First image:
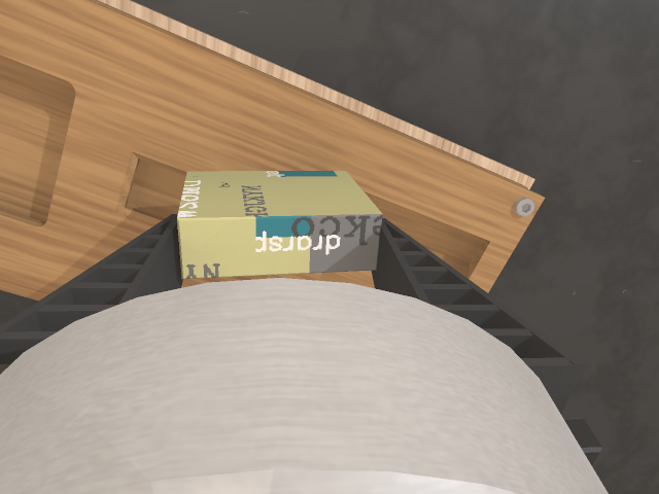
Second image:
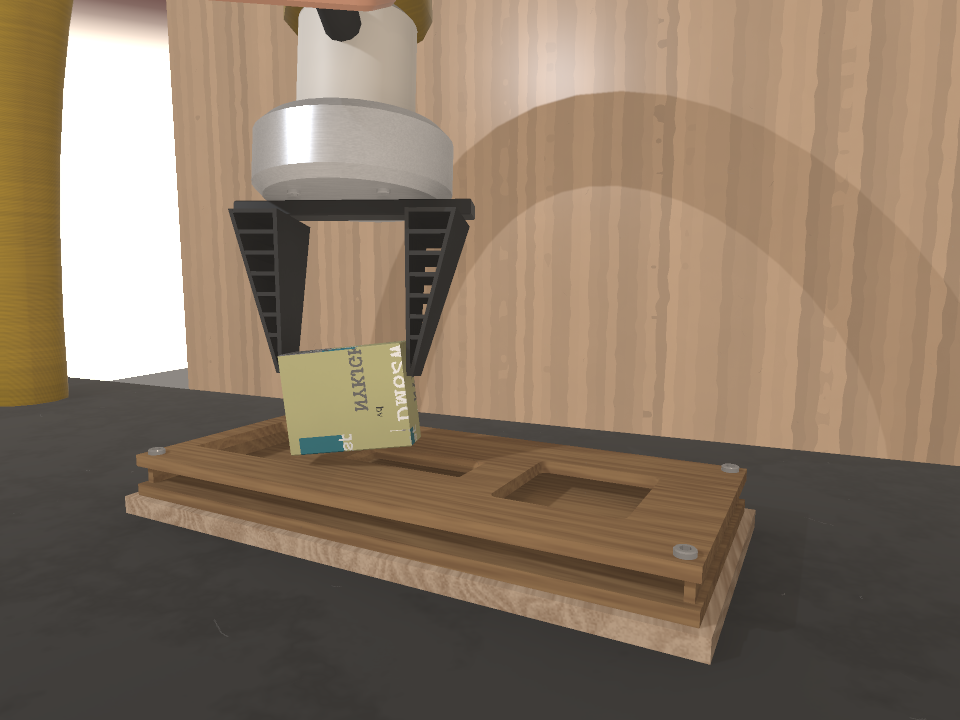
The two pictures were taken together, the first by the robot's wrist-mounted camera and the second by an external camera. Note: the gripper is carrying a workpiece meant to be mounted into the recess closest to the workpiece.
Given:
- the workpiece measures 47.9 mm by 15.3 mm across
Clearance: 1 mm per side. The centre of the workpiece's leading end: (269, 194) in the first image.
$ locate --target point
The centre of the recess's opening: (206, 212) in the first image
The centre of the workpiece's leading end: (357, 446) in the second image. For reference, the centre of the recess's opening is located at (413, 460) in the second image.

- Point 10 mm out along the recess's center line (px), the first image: (201, 223)
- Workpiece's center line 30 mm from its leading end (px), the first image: (279, 232)
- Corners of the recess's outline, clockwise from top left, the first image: (136, 160), (287, 215), (269, 260), (122, 209)
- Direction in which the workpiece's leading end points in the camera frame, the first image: [-0.20, -0.41, 0.89]
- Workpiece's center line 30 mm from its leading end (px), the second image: (347, 370)
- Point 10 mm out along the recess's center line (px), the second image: (413, 435)
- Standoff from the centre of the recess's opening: 7 mm
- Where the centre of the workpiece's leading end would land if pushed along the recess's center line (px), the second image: (357, 464)
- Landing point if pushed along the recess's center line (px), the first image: (269, 188)
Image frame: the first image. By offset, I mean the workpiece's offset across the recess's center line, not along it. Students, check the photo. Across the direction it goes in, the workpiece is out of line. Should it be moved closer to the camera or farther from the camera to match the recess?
Farther
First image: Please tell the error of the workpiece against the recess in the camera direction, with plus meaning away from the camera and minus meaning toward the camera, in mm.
-14 mm
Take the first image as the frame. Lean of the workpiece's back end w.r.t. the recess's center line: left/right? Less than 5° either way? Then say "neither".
Right
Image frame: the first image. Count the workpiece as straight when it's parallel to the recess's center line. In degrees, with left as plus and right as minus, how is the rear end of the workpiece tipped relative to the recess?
-7.0°
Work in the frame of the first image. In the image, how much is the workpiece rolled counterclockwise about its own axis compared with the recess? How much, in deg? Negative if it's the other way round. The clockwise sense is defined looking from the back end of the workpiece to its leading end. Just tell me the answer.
20.1
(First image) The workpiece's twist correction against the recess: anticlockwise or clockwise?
The twist correction is clockwise.
